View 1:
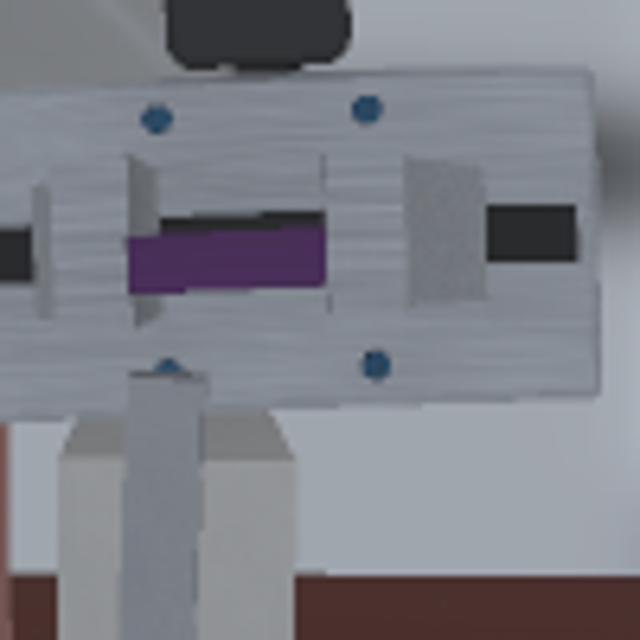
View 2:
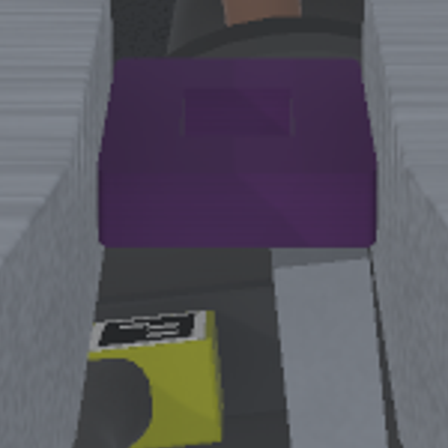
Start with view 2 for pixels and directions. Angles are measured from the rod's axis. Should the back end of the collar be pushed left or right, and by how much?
Left, 6°
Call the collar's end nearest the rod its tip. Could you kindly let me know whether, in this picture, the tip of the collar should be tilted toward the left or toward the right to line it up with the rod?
The tip should be tilted toward the right.
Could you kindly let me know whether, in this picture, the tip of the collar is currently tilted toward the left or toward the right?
The tip is tilted toward the left.
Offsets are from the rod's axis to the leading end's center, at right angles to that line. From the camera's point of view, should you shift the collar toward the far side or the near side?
The far side
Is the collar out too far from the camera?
No
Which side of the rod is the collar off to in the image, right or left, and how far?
Left, 4.9 mm
